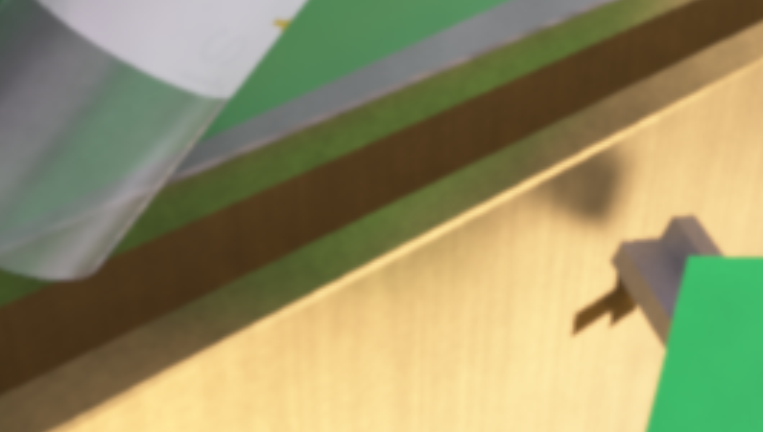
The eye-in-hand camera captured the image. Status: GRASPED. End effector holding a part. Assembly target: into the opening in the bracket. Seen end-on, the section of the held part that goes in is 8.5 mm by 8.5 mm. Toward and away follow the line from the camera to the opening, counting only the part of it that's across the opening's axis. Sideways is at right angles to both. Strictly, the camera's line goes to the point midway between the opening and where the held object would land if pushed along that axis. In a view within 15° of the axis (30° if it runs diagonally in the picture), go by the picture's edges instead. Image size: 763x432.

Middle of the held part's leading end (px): [646, 246]
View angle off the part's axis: 59.0°
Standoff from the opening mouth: 3.6 mm
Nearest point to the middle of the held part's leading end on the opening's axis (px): [628, 324]
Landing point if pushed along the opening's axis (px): [624, 225]

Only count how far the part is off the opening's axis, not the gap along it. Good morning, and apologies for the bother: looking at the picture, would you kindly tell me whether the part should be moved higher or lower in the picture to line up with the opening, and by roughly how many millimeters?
Lower, by 6.8 mm

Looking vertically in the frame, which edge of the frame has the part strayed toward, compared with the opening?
The top edge

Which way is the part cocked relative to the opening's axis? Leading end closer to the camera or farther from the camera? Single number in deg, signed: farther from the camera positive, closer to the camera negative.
4.2

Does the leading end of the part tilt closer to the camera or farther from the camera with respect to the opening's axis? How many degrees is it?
Farther, 4.2°

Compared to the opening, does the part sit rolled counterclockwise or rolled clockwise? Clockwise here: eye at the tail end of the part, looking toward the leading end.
Clockwise

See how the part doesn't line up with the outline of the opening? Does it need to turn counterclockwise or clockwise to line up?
counterclockwise

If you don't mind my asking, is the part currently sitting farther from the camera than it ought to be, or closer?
closer
